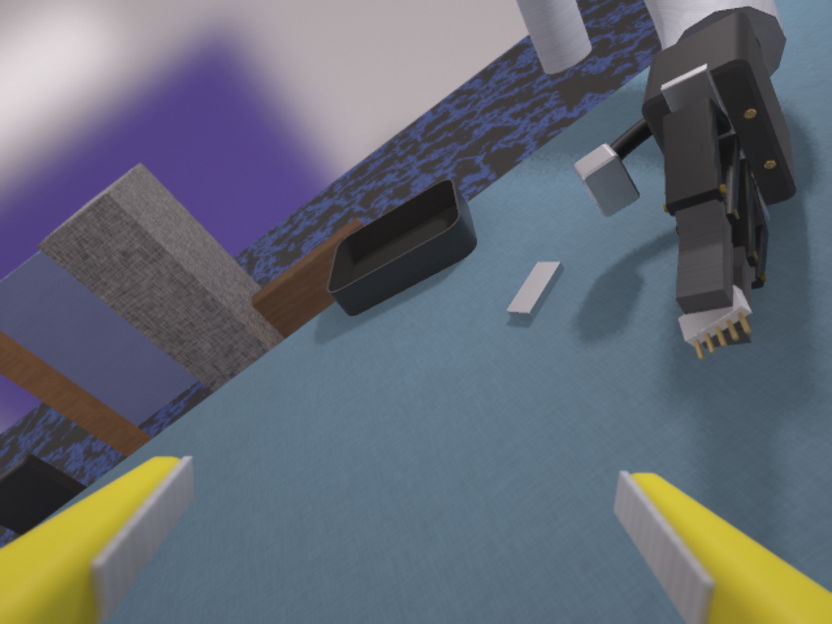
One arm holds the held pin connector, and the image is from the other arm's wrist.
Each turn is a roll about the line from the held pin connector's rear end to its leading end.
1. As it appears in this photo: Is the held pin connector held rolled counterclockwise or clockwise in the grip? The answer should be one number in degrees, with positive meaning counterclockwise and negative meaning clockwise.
20

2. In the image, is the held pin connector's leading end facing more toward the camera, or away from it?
toward
